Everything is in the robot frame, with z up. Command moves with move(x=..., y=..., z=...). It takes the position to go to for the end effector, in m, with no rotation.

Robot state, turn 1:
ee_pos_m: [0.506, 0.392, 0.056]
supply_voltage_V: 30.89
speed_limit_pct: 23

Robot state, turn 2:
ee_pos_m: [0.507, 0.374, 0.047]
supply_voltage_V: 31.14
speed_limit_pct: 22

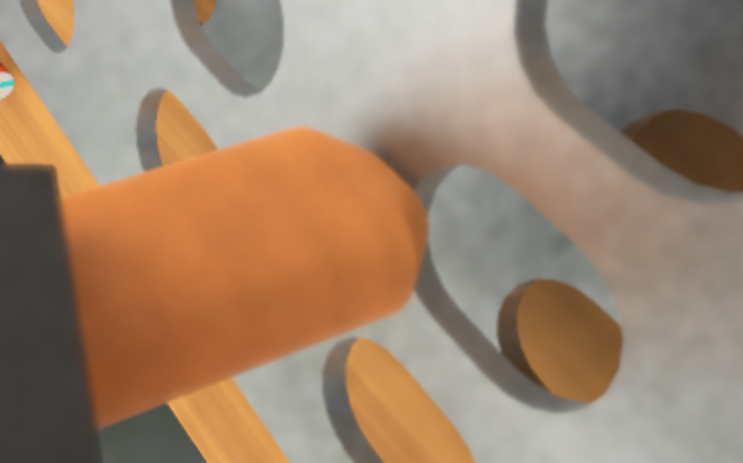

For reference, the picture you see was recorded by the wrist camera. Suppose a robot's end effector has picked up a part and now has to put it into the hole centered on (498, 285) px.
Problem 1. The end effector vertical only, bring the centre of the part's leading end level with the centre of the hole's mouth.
move(x=0.507, y=0.374, z=0.047)
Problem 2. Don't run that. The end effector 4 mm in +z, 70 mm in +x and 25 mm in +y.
move(x=0.577, y=0.399, z=0.051)
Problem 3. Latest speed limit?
22%
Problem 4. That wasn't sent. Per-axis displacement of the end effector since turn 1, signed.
[0.001, -0.018, -0.009]
